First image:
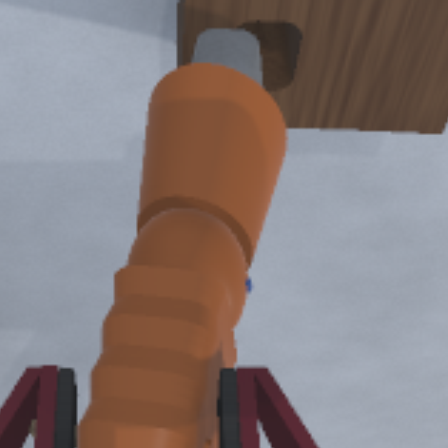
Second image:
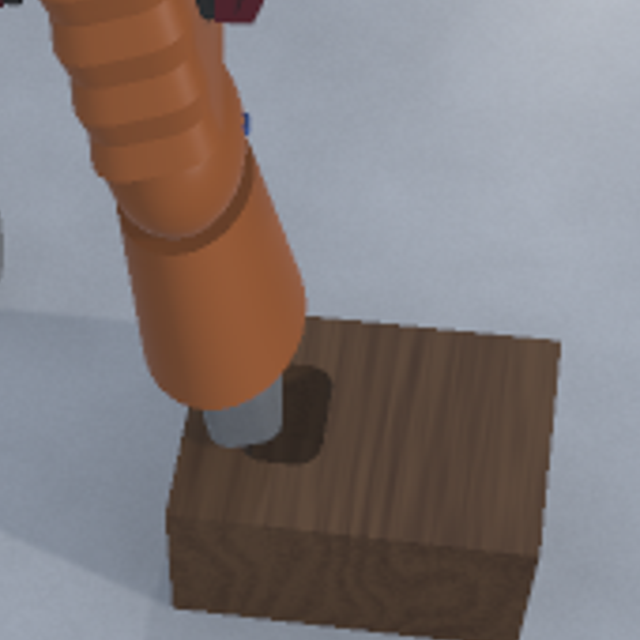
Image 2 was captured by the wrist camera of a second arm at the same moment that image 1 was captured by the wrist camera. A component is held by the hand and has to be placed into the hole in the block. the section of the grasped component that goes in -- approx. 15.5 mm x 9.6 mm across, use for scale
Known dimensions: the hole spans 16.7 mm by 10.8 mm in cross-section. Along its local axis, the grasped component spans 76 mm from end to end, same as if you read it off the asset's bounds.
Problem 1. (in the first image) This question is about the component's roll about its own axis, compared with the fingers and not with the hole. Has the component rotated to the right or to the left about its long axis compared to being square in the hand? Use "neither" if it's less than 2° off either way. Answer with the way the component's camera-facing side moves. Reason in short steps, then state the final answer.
Across its tip, its midline runs from (202, 60) to (260, 63)
Square in the fingers, that would run from (202, 57) to (260, 67)
So it's rolled about 9° to the left
Final answer: left
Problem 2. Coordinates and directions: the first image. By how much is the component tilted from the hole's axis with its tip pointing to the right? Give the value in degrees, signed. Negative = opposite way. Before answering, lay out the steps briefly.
Tip at (231, 62)
50 mm back along its center line: (173, 347)
If it were straight, that would be at (251, 355)
The difference has a component of 76.1 px to the left
At about 7.74 px/mm, that's 76.1 / 7.74 = 9.8 mm
Its rear end leans asin(9.8 / 50) = 11° that way, so its tip points to the right
Final answer: 11
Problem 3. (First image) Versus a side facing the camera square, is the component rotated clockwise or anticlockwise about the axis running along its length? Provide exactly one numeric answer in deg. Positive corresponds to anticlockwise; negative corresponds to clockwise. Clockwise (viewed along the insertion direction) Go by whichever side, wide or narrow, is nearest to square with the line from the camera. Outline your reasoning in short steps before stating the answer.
Across its tip, its midline runs from (202, 60) to (260, 63)
Square to the camera, that would run from (202, 56) to (260, 68)
So it's rolled about 13° anticlockwise
Final answer: 13
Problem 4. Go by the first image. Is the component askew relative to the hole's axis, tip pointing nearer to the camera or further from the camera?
further
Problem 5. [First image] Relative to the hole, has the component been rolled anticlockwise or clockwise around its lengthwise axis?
anticlockwise
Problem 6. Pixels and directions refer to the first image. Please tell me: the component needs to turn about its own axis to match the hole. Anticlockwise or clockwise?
clockwise
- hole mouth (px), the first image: (264, 57)
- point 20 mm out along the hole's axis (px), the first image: (274, 158)
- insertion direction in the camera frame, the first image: [0.00, -0.93, 0.35]
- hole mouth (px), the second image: (286, 412)
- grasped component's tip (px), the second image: (246, 401)
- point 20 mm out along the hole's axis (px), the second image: (289, 294)
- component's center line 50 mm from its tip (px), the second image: (148, 54)
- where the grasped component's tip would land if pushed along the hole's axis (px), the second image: (246, 408)
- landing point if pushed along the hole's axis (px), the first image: (231, 56)
